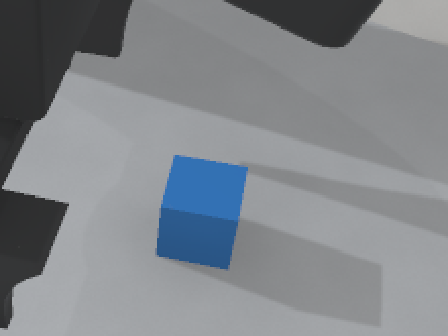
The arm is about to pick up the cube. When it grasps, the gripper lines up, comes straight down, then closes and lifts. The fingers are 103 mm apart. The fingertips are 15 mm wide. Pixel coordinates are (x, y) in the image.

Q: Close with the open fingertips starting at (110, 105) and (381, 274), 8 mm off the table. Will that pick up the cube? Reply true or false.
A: false
